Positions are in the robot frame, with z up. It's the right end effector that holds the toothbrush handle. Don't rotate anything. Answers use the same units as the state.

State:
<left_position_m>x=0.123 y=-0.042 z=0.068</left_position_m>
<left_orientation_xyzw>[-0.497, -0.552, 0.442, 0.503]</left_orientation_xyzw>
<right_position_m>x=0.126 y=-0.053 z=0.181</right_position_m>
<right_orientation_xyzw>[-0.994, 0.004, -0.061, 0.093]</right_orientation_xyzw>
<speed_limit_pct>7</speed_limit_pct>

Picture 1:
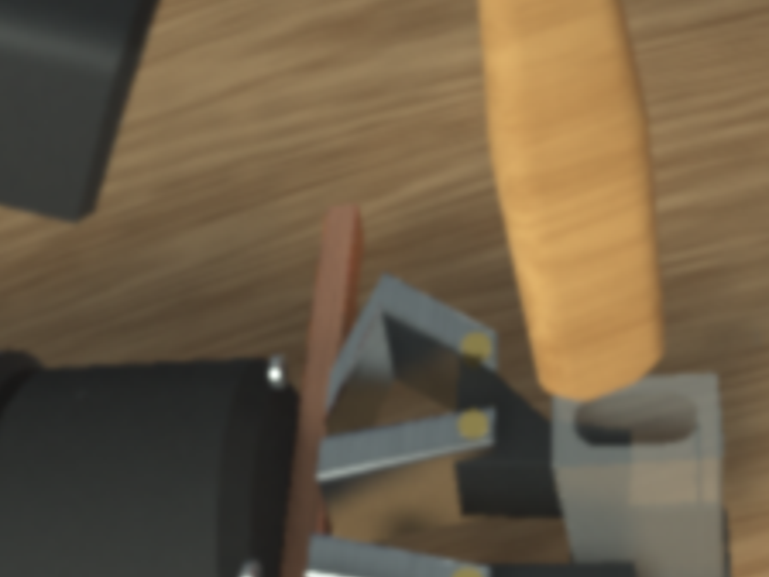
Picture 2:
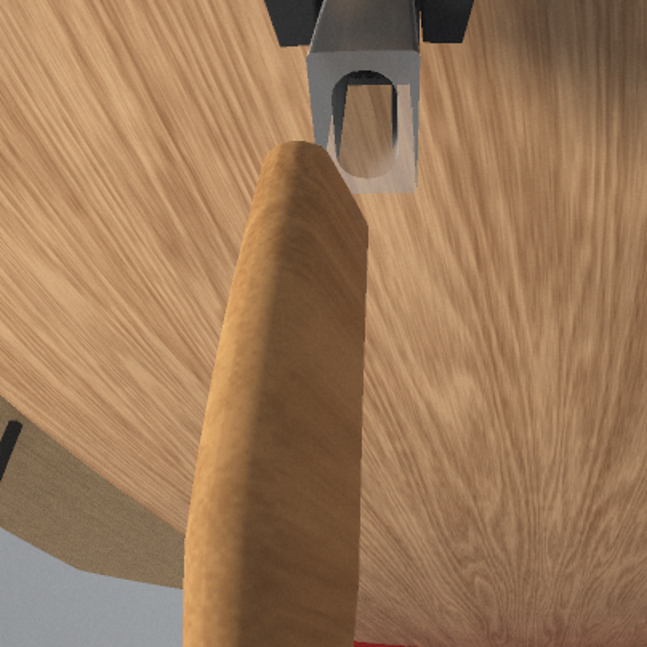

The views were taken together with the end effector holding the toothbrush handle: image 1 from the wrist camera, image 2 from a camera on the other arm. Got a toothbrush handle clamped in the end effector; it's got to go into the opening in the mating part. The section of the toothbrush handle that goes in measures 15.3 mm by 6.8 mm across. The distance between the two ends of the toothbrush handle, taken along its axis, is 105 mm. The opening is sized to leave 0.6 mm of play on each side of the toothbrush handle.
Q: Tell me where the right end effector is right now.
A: x=0.126 y=-0.053 z=0.181
